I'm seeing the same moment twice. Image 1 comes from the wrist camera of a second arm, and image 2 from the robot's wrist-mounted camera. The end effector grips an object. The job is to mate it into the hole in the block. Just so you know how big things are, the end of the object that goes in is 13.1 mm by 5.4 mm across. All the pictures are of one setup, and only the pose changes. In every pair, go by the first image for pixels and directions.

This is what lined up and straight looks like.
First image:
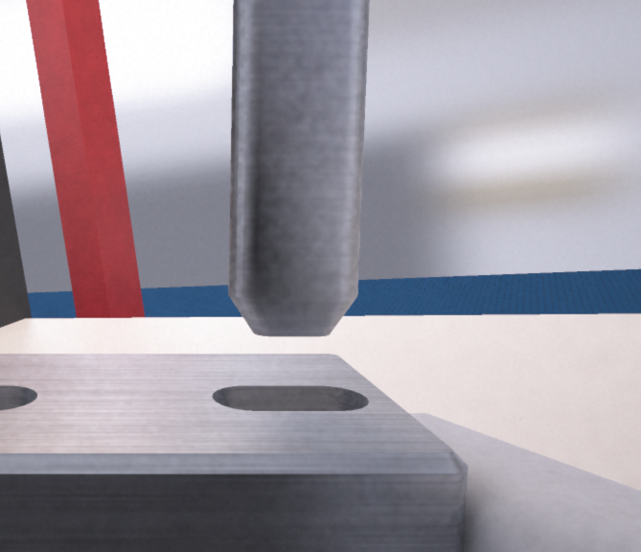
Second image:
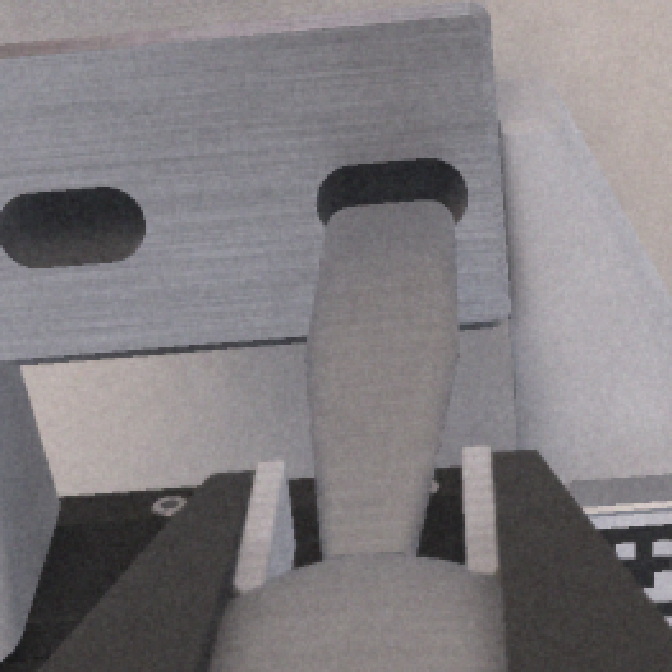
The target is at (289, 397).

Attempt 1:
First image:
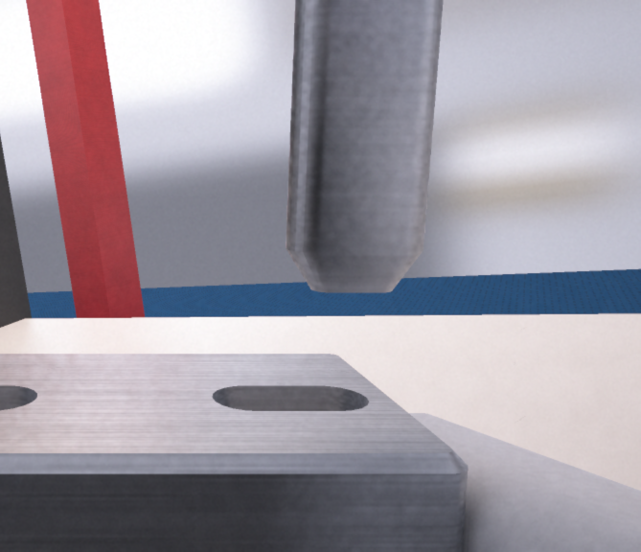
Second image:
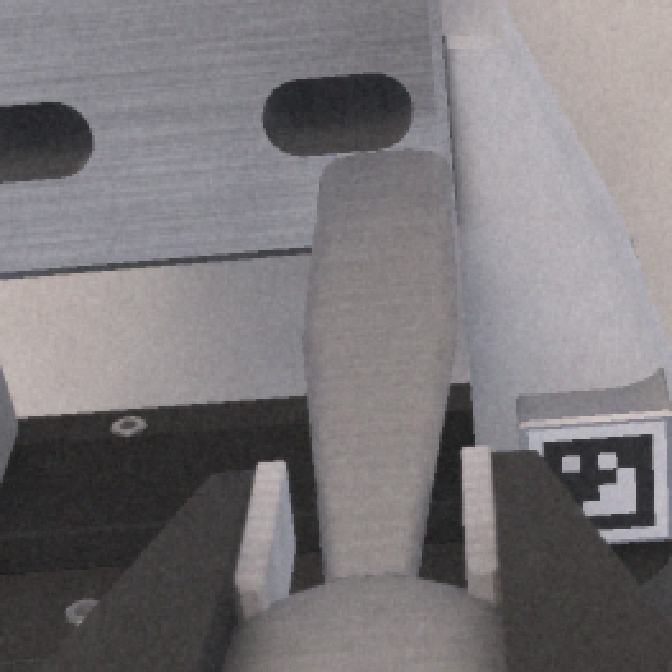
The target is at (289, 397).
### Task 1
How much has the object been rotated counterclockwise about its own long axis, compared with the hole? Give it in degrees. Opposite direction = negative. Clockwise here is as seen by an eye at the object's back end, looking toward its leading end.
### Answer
0.0

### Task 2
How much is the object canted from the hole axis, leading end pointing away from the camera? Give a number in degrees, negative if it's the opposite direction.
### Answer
3.3

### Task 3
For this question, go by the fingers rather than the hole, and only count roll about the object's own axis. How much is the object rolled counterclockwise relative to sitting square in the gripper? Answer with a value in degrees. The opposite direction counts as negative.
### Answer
0.0

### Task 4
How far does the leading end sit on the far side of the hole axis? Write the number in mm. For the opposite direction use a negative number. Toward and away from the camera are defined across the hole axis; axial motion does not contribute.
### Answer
-1.1

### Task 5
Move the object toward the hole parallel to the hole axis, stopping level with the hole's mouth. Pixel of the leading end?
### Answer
(346, 405)

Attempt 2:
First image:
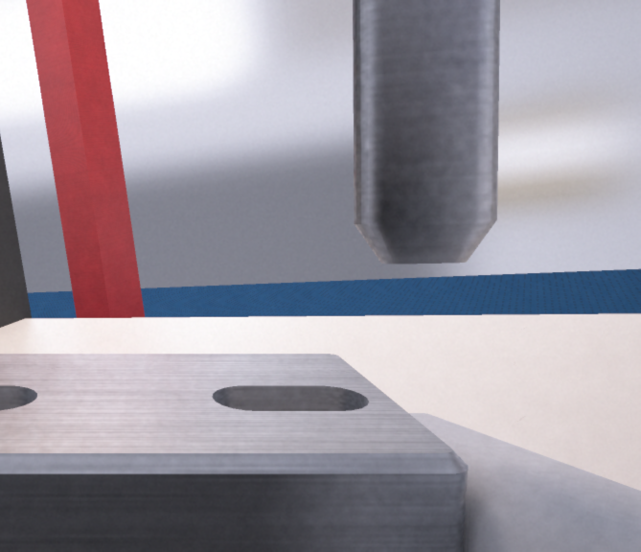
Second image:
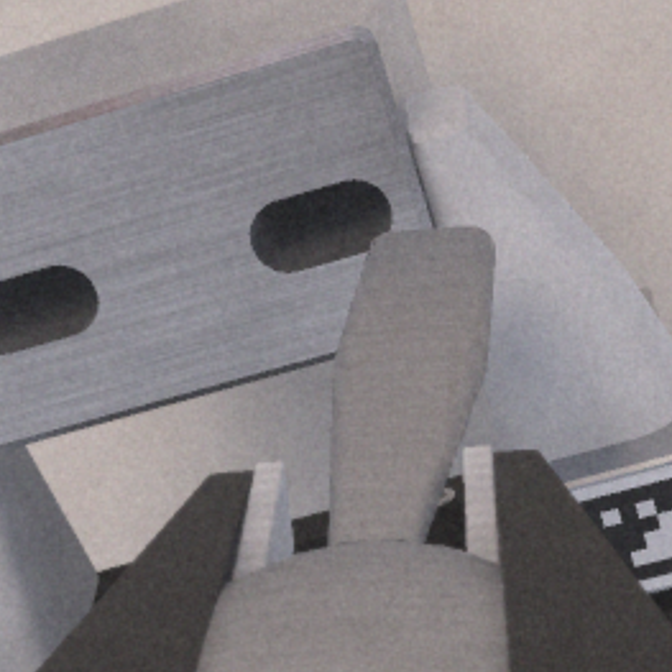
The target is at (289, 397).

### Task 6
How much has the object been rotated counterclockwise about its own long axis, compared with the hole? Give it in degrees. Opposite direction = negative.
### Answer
-11.5

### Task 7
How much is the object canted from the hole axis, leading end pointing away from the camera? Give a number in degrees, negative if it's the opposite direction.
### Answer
-1.2

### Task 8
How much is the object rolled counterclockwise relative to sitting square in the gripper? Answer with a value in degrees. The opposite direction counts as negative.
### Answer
0.0

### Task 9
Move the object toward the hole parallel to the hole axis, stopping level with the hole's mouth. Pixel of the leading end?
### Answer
(415, 402)

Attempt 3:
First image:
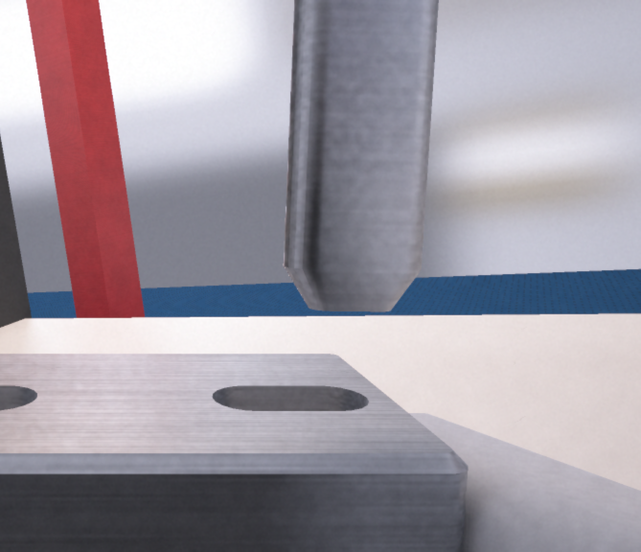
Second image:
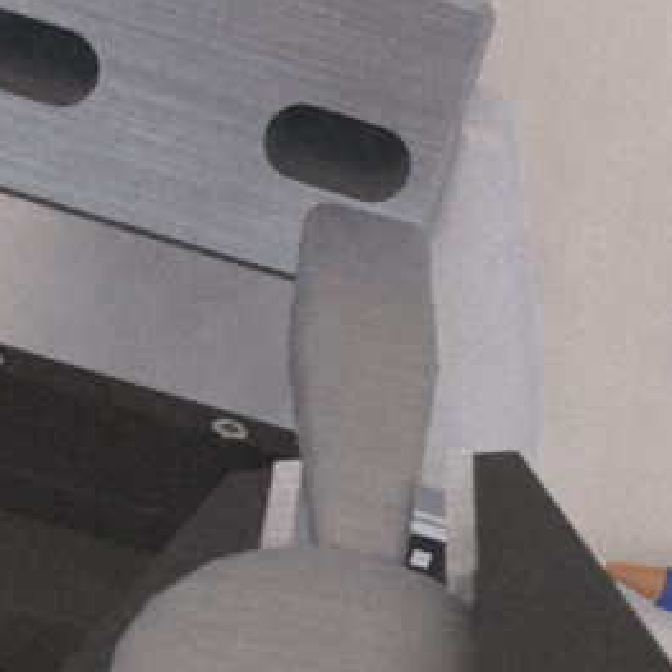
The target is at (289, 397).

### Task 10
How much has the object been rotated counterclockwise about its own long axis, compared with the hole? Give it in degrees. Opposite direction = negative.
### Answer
2.9

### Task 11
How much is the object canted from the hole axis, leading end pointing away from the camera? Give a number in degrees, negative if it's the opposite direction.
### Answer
-1.3

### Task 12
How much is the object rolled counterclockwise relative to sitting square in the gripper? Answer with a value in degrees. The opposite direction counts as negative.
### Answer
-19.8

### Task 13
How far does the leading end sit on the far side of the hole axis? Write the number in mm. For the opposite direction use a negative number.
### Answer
-2.5

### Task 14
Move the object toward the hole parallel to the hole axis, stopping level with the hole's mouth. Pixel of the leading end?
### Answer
(345, 410)

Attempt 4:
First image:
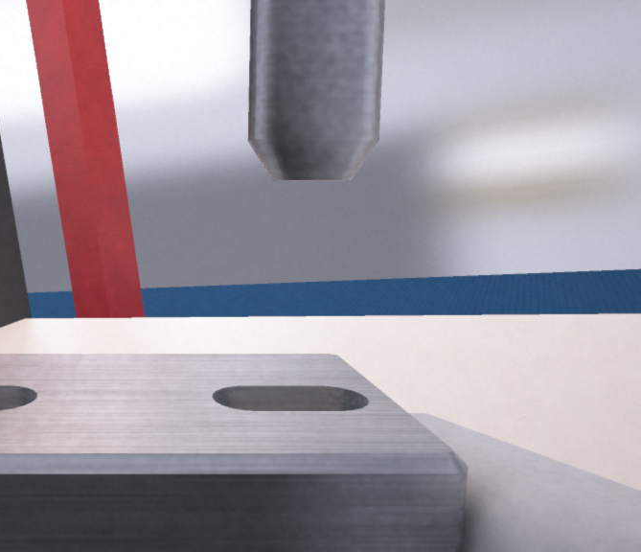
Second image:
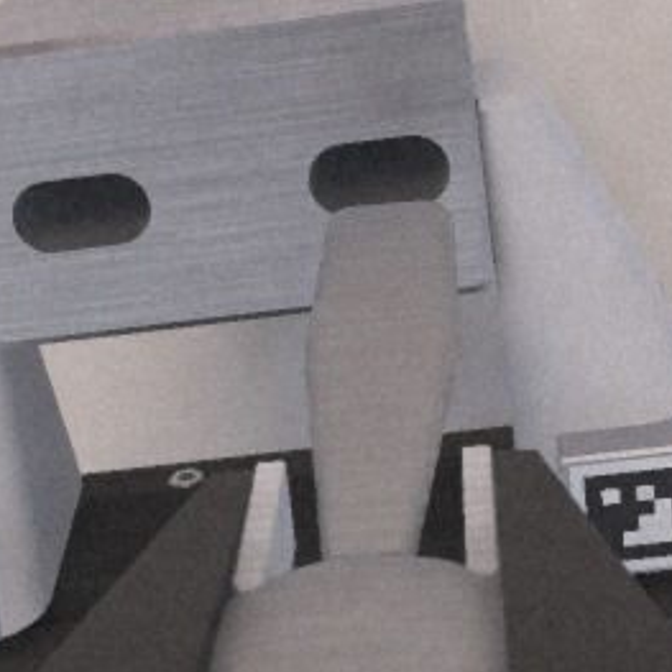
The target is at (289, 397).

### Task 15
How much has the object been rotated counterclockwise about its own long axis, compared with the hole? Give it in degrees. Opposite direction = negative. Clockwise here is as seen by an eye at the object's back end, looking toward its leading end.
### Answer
-2.3

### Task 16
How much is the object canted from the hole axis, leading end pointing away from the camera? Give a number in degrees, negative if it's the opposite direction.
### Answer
0.0

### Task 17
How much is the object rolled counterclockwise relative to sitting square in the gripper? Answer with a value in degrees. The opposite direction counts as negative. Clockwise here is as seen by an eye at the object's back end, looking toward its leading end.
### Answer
0.0

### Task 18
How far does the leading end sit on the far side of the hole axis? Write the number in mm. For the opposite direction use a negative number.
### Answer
1.7

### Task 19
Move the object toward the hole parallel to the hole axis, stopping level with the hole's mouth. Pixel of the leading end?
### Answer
(304, 393)
